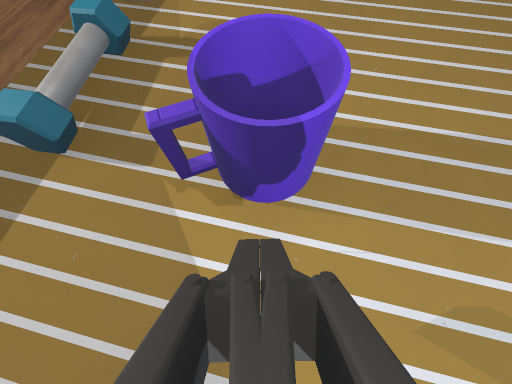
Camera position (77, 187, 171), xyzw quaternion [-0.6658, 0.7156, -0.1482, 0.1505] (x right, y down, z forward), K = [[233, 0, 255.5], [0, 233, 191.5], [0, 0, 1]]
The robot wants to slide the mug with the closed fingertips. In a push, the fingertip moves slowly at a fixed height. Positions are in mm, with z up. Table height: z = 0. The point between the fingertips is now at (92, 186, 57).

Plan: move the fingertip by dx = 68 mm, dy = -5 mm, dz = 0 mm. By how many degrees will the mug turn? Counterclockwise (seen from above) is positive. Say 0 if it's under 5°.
0
